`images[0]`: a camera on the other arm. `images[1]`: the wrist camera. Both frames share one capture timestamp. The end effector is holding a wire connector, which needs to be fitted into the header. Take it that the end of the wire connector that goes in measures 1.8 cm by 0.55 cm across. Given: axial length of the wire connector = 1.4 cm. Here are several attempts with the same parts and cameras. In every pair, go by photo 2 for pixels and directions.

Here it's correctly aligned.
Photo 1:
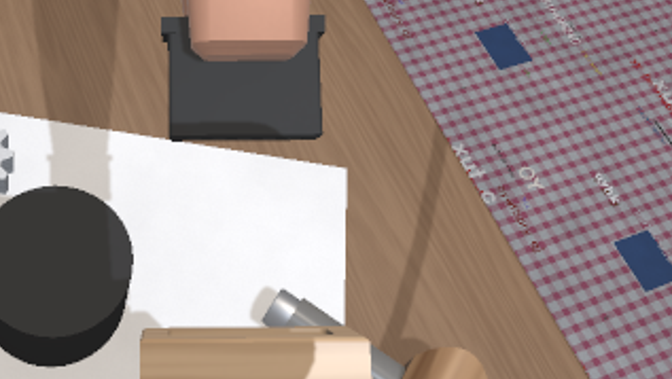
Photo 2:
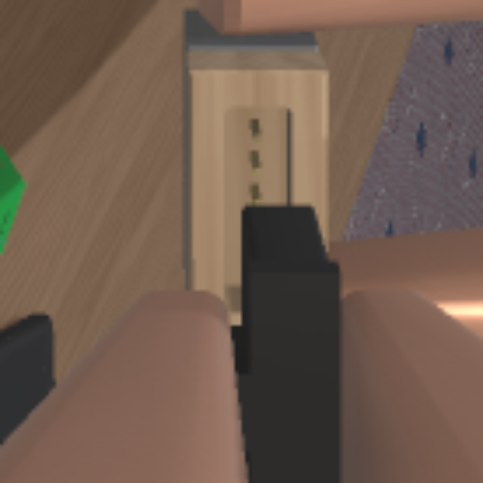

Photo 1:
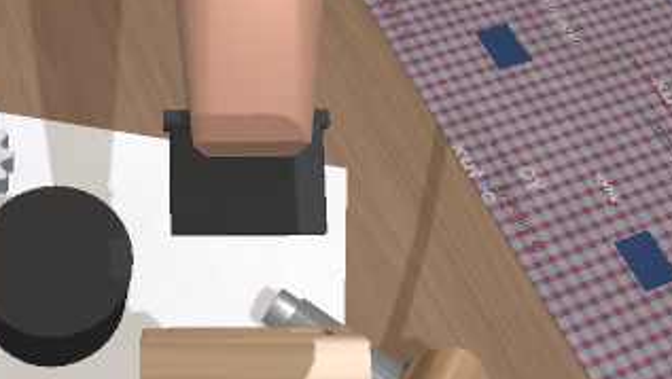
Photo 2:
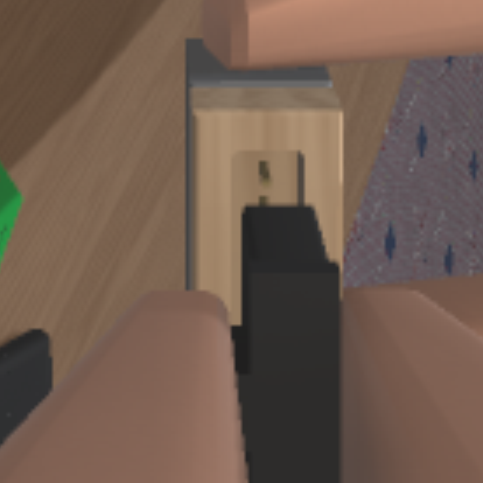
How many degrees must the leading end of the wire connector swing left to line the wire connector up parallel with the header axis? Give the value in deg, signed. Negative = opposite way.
0

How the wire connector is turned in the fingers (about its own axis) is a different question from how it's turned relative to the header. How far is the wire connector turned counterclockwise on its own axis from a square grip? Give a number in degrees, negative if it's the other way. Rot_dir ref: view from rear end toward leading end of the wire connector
0

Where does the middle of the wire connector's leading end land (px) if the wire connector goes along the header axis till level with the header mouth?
(267, 261)
